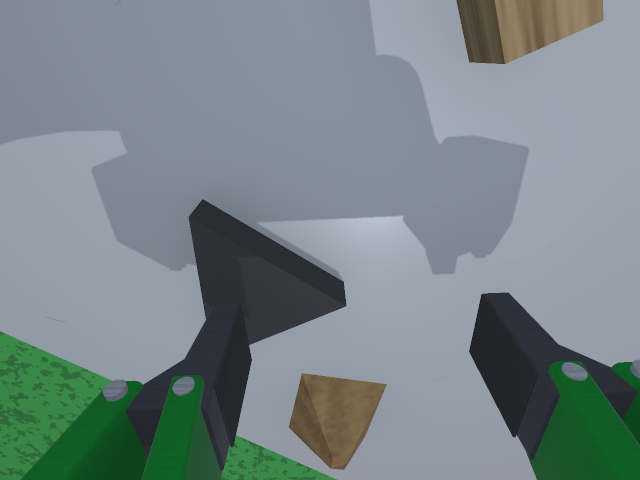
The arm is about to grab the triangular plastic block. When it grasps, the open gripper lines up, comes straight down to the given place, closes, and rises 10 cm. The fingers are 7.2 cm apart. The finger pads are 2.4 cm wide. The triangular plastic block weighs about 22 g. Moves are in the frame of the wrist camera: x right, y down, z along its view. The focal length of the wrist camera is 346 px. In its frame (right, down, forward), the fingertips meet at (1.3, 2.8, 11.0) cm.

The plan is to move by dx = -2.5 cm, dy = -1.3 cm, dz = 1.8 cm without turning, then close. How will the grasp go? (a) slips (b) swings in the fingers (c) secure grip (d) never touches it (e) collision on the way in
c
